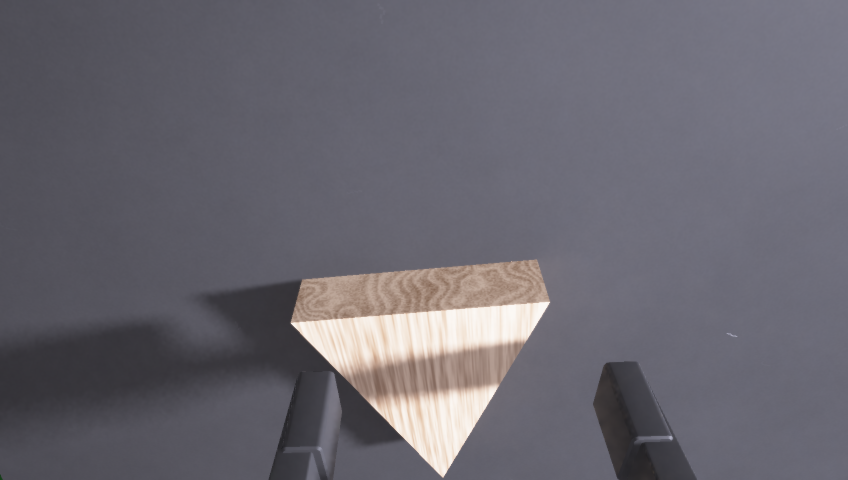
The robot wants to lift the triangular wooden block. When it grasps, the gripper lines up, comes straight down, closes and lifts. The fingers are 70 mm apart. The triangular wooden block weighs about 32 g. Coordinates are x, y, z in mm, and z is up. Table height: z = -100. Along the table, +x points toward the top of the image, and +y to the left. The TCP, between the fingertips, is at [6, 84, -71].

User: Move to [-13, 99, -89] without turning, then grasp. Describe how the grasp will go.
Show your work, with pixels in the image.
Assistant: Open fingertips: [304, 381] and [522, 374]
Their height above the table: 11 mm
Way in: clear.
The fingers overlap it by 7 mm from their tips.
Width at the pads: 46 mm
Once gripped, the pads press on it about 20° from head-on.
Weight: about 32 g
Center of mass: [427, 356], 8 mm horizontally from the middle of where it's gripped
The pads can hold that.
Answer: It's held firmly, and lifts cleanly.

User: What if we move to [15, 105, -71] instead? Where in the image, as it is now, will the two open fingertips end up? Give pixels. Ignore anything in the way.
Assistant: [254, 370] and [525, 362]

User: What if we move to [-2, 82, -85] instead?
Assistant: [354, 368] and [585, 361]
